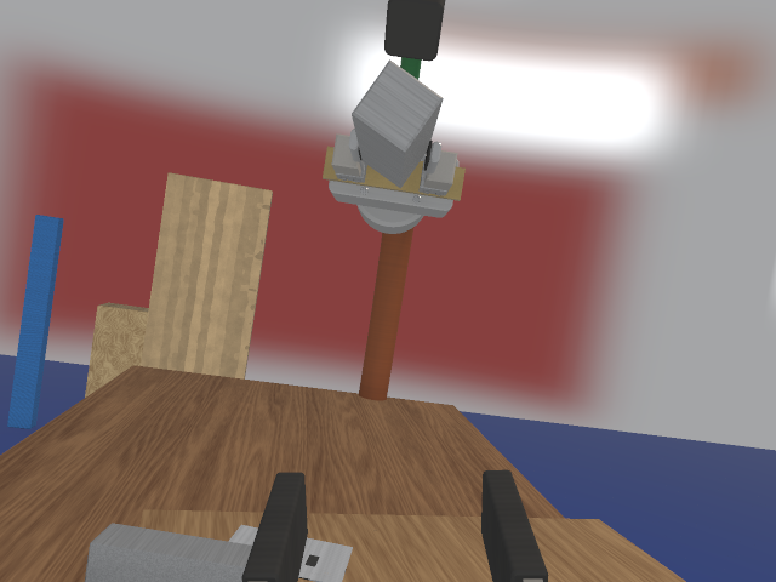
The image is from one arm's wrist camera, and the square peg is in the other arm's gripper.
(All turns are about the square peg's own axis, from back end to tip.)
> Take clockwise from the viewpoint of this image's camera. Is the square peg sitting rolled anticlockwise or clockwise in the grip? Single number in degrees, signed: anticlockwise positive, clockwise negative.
-26
